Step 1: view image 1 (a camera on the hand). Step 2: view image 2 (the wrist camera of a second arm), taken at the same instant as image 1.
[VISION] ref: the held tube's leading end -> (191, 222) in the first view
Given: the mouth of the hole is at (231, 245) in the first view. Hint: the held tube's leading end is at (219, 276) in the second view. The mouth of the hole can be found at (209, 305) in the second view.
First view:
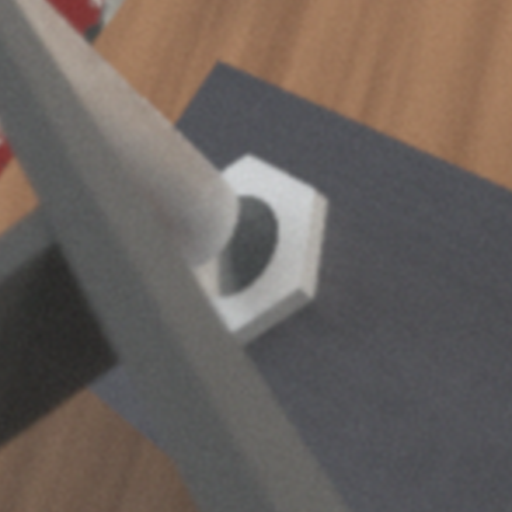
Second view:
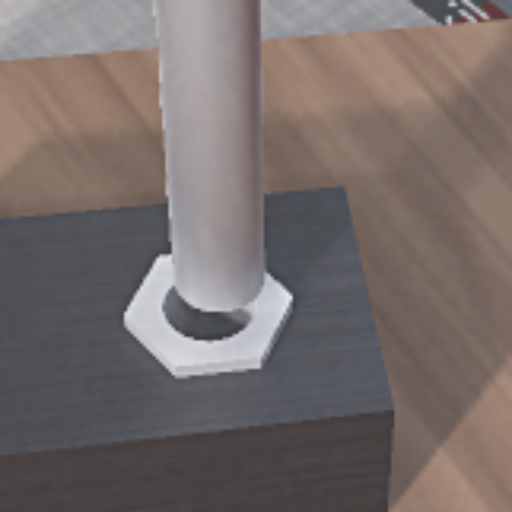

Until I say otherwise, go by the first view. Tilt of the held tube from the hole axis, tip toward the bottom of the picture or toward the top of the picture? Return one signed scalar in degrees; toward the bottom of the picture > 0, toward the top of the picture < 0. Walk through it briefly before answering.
Tip at (191, 222)
10 mm back along its center line: (133, 166)
If it were straight, that would be at (131, 169)
The difference has a component of 3.5 px toward the top of the picture
At about 9.5 px/mm, that's 3.5 / 9.5 = 0.4 mm
Its back end leans asin(0.4 / 10) = 2° that way, so its tip points toward the bottom of the picture
=> 2
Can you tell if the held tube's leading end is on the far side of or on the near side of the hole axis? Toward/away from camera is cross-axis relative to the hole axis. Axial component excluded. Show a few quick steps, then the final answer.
The first view: tip at (191, 222), hole at (231, 245)
The second view: tip at (219, 276), hole at (209, 305)
Let g be the gap along the axis, d the offset away from the first view's camera, and s the offset downward in the first view
s ≈ 1.0 mm
In the first view it looks 4.4 mm out along the axis: 0.76 g + 0.66 d = 4.4
In the second view it looks 1.4 mm across the axis (right is positive): 1.0 d + 0.03 s = 1.4
Solving: g = 4.6 mm, d = 1.4 mm
=> Far side
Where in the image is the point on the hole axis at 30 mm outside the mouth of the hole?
(47, 81)
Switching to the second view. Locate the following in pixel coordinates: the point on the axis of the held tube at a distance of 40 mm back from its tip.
(209, 55)
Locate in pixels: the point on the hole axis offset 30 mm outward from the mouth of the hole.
(203, 142)
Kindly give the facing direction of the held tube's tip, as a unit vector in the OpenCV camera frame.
[-0.08, 0.60, 0.79]
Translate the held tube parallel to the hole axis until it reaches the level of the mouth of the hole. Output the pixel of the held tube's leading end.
(220, 299)
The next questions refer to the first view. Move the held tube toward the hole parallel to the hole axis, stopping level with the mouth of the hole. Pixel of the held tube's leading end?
(218, 246)
